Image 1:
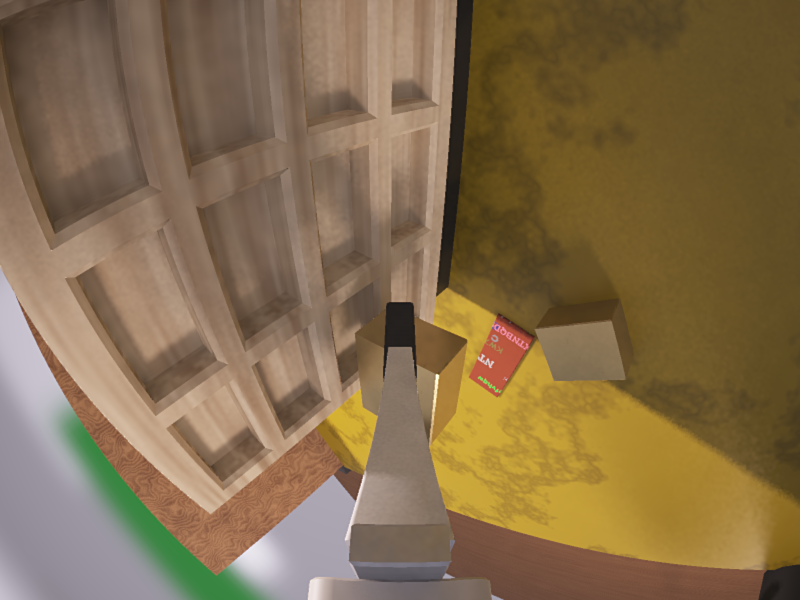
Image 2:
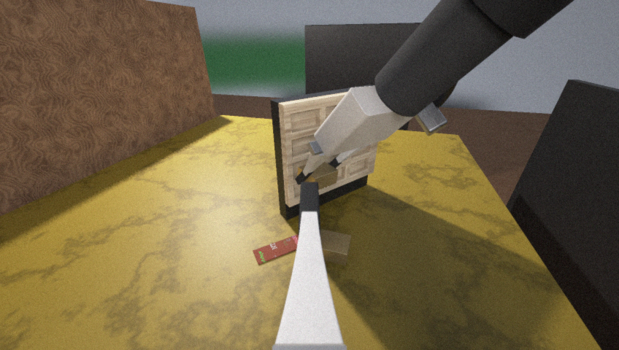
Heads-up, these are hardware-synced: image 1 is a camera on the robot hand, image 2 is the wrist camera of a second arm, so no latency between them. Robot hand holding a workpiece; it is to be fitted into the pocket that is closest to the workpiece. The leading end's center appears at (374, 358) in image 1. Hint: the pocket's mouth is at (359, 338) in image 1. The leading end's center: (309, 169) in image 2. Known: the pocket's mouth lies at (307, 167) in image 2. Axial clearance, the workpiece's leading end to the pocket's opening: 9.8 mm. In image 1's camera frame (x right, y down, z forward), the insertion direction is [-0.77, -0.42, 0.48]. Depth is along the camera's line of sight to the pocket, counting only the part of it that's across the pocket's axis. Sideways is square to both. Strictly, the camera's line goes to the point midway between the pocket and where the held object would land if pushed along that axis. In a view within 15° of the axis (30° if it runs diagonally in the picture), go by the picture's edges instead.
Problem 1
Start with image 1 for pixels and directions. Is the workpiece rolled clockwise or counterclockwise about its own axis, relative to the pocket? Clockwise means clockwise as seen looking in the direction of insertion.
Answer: Clockwise
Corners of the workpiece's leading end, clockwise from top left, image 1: (354, 333), (387, 307), (389, 378), (362, 404)
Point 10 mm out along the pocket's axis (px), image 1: (377, 350)
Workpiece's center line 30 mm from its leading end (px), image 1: (437, 391)
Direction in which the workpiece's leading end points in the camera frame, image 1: [-0.81, -0.34, 0.48]
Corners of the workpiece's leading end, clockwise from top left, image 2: (298, 167), (321, 160), (319, 172), (297, 179)
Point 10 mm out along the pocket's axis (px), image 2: (311, 170)
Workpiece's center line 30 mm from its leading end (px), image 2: (323, 179)
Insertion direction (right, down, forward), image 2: [-0.58, -0.40, 0.71]
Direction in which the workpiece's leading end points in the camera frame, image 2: [-0.63, -0.44, 0.64]
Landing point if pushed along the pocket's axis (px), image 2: (305, 167)
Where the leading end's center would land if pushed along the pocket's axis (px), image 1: (357, 347)
